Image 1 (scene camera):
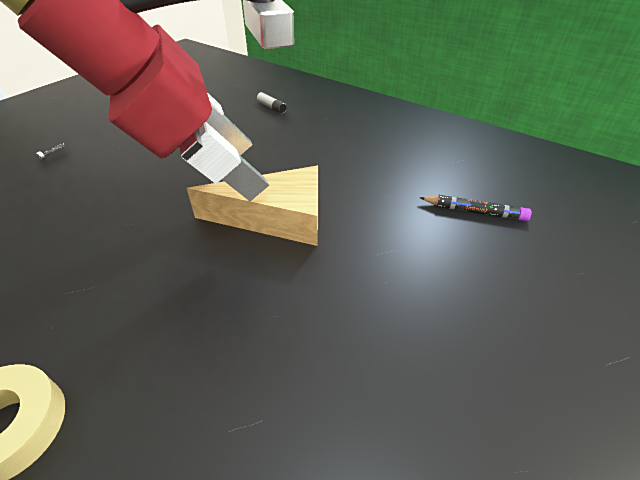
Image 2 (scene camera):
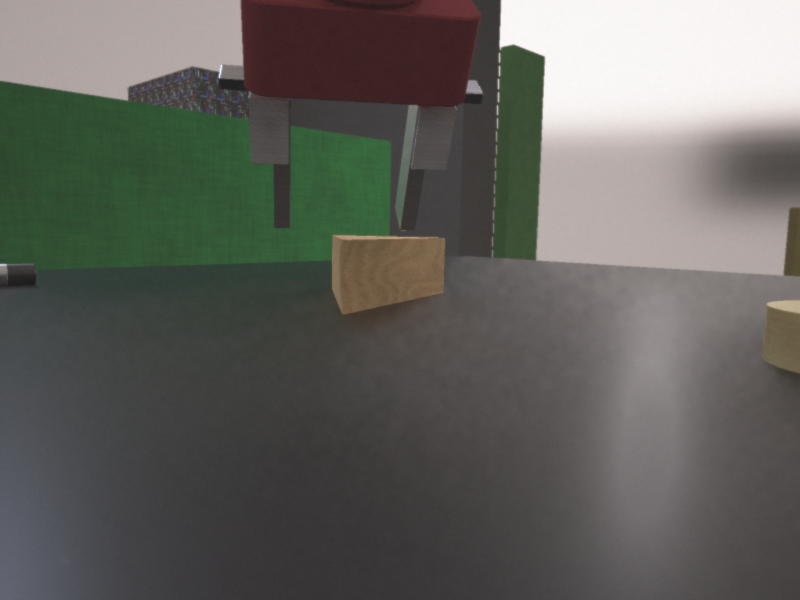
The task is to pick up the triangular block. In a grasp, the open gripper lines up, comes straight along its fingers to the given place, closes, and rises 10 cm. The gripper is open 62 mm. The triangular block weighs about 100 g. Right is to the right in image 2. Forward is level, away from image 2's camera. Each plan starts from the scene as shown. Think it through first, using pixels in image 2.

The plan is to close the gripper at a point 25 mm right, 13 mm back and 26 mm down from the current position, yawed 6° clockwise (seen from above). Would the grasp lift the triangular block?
Open fingertips: (331, 264) and (441, 266)
Their height above the table: 22 mm
Way in: clear.
The fingers overlap it by 26 mm from their tips.
Width at the pads: 34 mm
Once gripped, the pads press on it about 20° from head-on.
Weight: about 100 g
Center of mass: (375, 267)
The pads can hold that.
Answer: Yes.

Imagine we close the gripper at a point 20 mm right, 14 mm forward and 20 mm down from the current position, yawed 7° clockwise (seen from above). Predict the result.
Open fingertips: (328, 252) and (431, 254)
Their height above the table: 27 mm
Way in: clear.
The fingers overlap it by 20 mm from their tips.
Width at the pads: 54 mm
Once gripped, the pads press on it about 20° from head-on.
Weight: about 100 g
Center of mass: (375, 267)
The pads can hold that.
Answer: It's held firmly, and lifts cleanly.

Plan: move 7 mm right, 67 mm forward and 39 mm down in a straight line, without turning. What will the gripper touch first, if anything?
Path of the gripper's tip: (344, 218) to (362, 277)
Height above the table: 47 mm to 8 mm
After 10 mm, a finger hits the triangular block at (402, 238).
Answer: The triangular block

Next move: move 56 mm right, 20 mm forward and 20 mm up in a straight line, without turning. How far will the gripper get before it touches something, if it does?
Path of the gripper's tip: (344, 218) to (440, 186)
Height above the table: 47 mm to 68 mm
Nothing is in the way.
Answer: All the way
